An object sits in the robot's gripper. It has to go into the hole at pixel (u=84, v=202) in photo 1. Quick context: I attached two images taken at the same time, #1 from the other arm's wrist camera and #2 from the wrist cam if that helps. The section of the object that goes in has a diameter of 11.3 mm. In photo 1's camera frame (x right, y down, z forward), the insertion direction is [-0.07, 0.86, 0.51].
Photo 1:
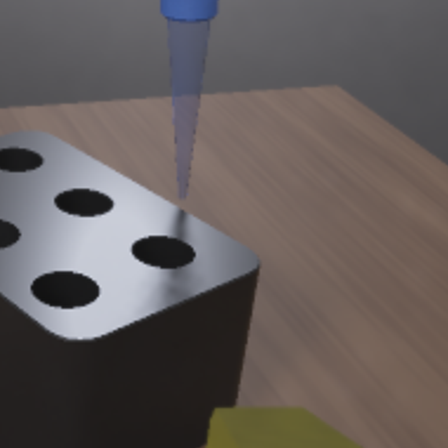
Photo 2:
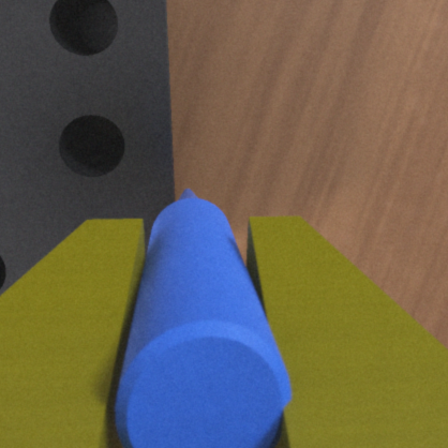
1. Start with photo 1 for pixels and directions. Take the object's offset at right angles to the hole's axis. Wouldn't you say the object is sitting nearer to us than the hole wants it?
No
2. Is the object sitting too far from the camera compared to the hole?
Yes
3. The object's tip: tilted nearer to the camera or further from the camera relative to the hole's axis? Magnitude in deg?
nearer, 3 deg
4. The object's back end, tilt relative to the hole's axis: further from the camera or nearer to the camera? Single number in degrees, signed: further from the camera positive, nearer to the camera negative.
3
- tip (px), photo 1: (182, 197)
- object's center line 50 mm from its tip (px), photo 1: (188, 21)
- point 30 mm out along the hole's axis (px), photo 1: (91, 101)
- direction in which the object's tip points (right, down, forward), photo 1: [0.01, 0.89, 0.46]
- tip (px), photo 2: (187, 192)
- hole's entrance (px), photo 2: (92, 146)
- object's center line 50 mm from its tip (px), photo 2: (191, 234)
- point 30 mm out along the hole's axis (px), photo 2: (75, 170)
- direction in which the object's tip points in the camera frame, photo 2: [-0.19, -0.06, 0.98]
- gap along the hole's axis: 0.8 mm
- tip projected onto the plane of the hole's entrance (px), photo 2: (187, 191)
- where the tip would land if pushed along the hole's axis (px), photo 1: (182, 200)
